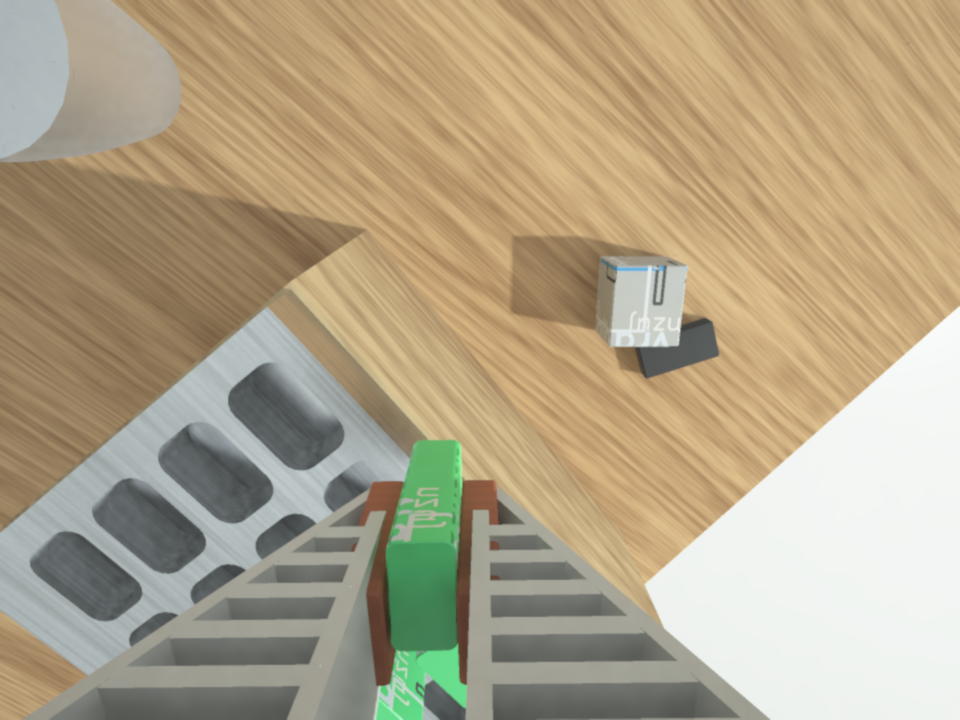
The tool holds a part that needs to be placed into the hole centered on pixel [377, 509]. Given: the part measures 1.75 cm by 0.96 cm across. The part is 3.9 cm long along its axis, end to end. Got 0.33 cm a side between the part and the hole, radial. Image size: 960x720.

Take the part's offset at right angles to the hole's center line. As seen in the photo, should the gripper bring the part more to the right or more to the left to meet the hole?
It should bring it more to the left.

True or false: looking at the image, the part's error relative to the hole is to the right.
True

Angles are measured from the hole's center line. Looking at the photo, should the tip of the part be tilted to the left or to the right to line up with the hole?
To the left.

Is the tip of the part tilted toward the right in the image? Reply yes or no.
yes

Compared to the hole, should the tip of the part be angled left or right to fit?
Left.

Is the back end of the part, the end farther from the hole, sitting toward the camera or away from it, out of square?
Toward the camera

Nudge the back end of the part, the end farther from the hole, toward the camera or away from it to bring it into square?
Away from it

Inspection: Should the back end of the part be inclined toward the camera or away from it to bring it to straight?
The back end should be inclined 5° away from the camera.

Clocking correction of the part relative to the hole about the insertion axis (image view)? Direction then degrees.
CCW 38 deg

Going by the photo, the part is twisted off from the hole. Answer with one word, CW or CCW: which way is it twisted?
CW

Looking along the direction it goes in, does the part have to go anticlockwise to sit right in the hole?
Yes

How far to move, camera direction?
15 mm away from the camera.
